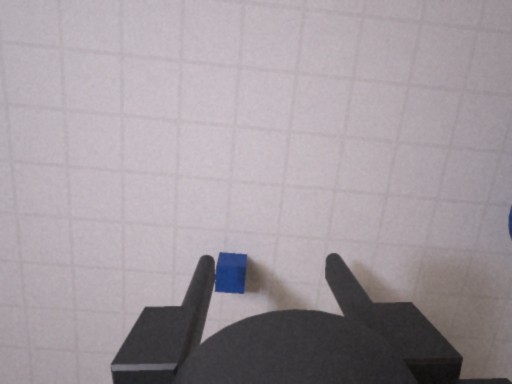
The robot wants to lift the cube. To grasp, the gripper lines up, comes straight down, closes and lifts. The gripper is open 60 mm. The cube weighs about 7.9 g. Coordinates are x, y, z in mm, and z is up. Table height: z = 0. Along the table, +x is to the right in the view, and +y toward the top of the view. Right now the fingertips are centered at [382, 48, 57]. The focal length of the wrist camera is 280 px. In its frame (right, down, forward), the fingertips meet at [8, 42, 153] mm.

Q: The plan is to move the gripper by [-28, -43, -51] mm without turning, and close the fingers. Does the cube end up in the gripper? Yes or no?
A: No

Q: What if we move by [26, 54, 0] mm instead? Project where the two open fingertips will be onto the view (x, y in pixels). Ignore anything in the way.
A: [263, 170] and [381, 169]

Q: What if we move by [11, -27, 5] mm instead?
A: [236, 318] and [344, 316]
